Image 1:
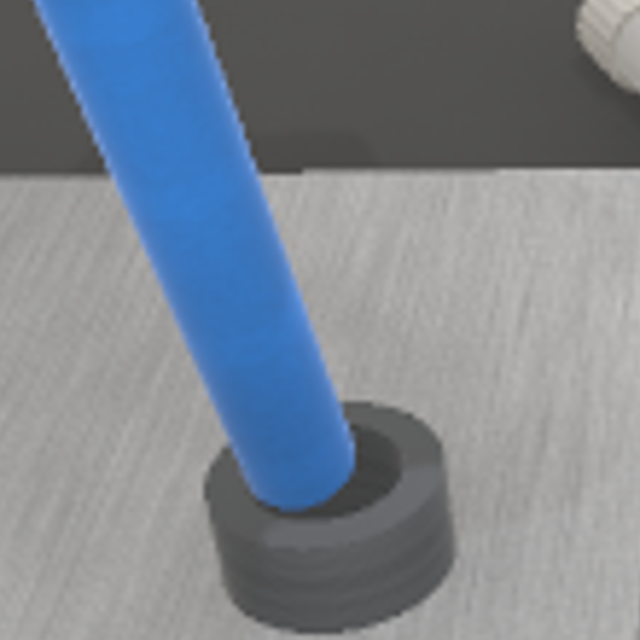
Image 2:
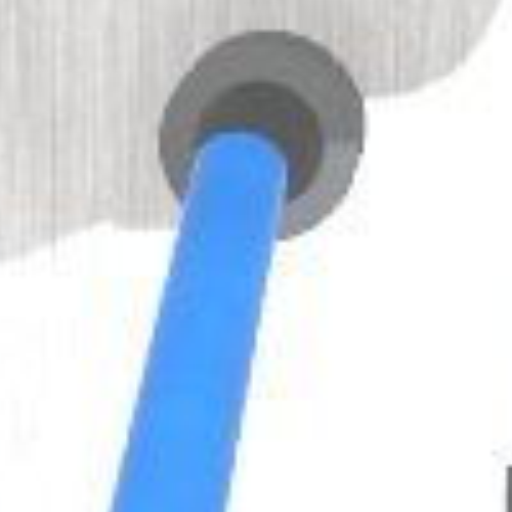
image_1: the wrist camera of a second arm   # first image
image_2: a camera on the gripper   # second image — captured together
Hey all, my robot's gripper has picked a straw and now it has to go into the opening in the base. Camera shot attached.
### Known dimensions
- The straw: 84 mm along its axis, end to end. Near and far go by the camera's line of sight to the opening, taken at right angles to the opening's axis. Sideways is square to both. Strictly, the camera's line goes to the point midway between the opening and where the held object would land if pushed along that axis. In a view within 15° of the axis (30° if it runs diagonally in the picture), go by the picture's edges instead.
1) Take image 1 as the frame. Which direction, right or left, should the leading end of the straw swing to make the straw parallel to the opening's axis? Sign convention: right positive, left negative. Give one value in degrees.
-6

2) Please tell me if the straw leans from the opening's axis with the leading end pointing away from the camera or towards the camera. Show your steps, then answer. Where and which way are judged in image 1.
If it were straight, the straw would be seen about 54° from end-on
It's seen about 34° from end-on
Its back end leans 54 - 34 = 20° towards the camera, so its leading end points away from the camera
Final answer: away

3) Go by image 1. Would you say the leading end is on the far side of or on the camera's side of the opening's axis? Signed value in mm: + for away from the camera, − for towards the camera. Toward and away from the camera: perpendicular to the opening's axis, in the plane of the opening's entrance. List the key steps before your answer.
Image 1: leading end at x=299, y=460, opening at x=325, y=471
Image 2: leading end at x=240, y=170, opening at x=258, y=145
Let g be the gap along the axis, d the offset away from image 1's camera, and s the offset to the right in image 1
s ≈ -1.6 mm
In image 1 it looks 1.1 mm out along the axis: 0.8 g + 0.6 d = 1.1
In image 2 it looks 2.5 mm out along the axis: 0.26 g - 0.71 d - 0.66 s = 2.5
Solving: g = 2.3 mm, d = -1.2 mm
Final answer: -1.2

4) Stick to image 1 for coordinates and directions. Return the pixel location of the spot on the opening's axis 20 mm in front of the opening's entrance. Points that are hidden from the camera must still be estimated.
x=282, y=233

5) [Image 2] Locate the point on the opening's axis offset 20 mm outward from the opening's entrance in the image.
x=225, y=207

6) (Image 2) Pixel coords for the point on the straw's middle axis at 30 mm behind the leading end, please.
x=188, y=412

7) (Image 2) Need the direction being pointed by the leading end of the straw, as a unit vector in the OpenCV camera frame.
[0.01, -0.65, 0.76]

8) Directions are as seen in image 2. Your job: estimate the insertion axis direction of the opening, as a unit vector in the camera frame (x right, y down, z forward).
[-0.02, -0.33, 0.94]

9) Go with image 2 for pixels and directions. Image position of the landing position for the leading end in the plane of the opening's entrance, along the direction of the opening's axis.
x=244, y=164

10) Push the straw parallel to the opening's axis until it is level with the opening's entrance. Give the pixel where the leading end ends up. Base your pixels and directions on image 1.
x=304, y=486
